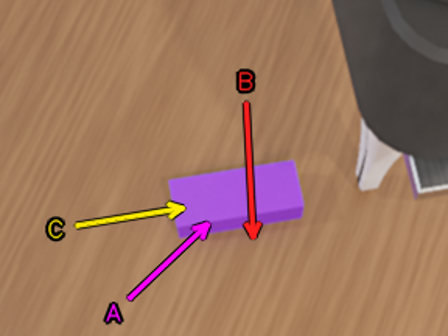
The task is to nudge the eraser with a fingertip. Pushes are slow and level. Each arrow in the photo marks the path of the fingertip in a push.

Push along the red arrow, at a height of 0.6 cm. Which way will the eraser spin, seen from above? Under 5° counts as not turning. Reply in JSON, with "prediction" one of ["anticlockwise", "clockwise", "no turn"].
{"prediction": "clockwise"}
